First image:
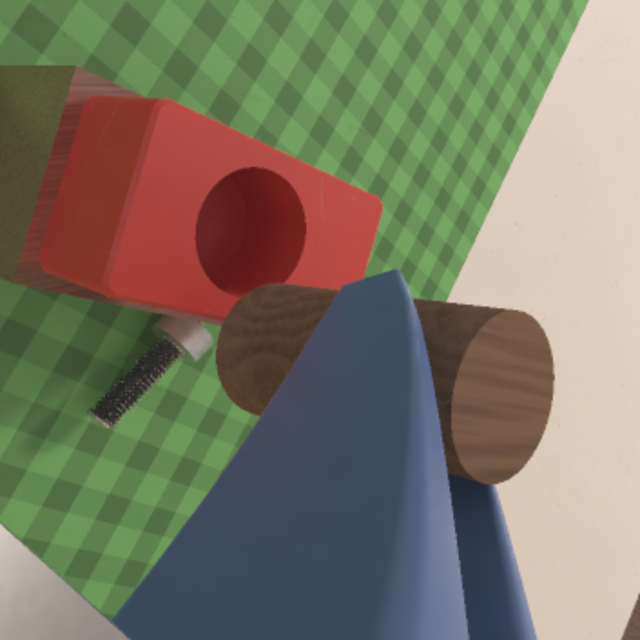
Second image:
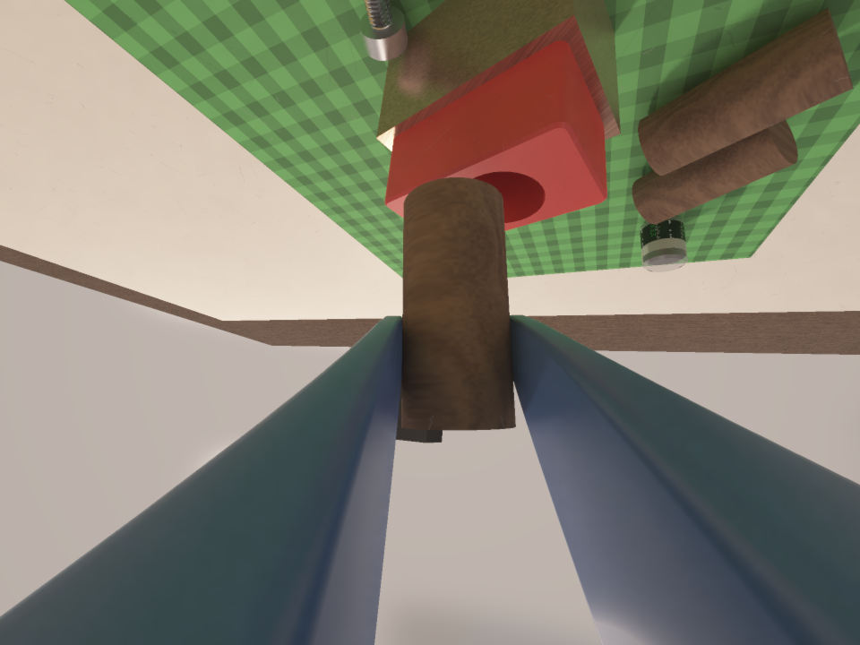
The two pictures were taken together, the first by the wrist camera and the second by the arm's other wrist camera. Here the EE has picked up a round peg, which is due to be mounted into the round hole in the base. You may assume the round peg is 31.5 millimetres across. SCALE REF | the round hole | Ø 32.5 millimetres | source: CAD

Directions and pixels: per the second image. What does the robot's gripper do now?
Tilt the round peg's back end 5 degrees to the left and 3 degrees nearer to the camera, pivoting on its tip. Move the round peg 16 mm to the right and 20 mm further from the camera. Then guide it straight in.
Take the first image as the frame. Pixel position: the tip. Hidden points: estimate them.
[275, 349]
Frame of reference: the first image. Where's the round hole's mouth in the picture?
[254, 233]
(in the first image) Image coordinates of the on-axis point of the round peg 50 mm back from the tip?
[434, 382]
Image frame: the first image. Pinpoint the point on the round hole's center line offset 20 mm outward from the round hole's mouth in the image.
[307, 245]
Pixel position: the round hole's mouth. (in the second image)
[500, 200]
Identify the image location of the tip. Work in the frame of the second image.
[453, 207]
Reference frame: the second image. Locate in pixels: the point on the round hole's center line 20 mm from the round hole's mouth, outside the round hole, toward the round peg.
[498, 248]
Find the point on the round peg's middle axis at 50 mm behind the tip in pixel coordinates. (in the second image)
[456, 364]
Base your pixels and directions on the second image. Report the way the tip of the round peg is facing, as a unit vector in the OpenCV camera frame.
[-0.01, -0.98, 0.22]
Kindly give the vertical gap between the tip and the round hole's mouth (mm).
17 mm
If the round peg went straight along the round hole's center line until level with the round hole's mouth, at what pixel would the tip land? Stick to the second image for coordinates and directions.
[456, 163]
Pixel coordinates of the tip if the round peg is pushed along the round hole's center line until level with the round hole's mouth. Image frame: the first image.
[233, 334]
